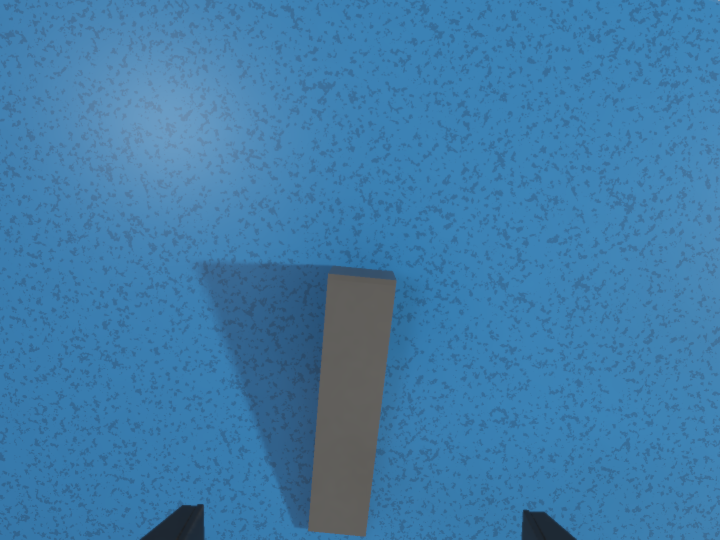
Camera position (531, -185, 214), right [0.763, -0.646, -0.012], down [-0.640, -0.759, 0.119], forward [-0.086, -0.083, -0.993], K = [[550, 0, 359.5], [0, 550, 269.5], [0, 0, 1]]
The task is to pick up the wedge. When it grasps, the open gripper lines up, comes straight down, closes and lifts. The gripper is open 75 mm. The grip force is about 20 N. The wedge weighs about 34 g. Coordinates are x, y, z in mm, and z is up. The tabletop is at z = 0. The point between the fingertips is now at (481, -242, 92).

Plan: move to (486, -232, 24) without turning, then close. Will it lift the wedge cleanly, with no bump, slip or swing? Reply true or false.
false
